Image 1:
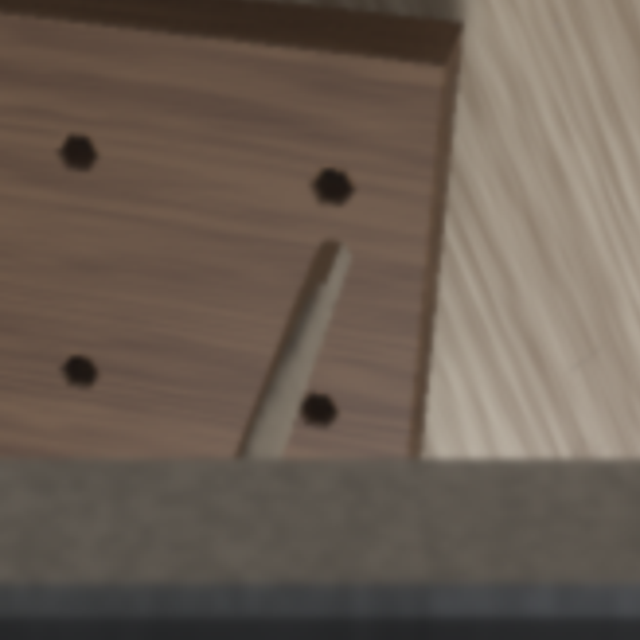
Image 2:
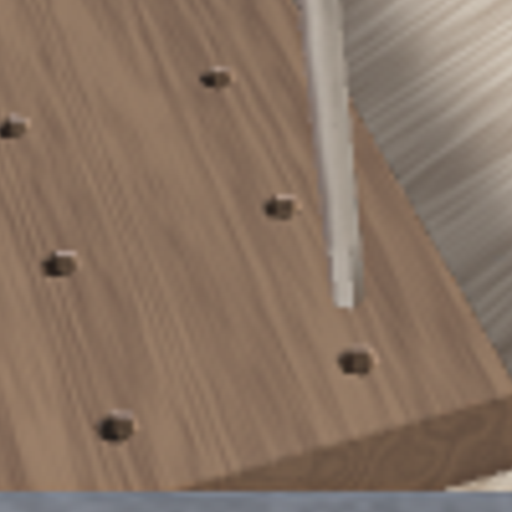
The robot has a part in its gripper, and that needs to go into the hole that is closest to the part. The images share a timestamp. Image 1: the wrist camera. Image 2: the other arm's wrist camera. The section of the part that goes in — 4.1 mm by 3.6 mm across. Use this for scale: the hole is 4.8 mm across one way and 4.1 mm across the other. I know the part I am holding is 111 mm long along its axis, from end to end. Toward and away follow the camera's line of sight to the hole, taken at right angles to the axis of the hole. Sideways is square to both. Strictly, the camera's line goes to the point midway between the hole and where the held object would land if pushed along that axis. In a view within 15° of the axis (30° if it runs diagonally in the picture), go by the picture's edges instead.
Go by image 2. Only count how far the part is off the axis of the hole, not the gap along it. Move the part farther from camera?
Yes

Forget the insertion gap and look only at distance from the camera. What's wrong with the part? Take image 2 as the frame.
Too close to the camera.

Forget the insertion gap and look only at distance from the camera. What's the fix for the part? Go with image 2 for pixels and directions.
Move it away from the camera.

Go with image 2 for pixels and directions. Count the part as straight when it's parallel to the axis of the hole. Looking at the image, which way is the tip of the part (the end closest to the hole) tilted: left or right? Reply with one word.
right

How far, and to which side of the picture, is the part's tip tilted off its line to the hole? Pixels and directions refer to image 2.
2° to the right

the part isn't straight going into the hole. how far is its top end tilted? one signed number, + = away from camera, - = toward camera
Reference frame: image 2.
-2°

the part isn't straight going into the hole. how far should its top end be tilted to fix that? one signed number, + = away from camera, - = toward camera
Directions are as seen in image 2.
+2°
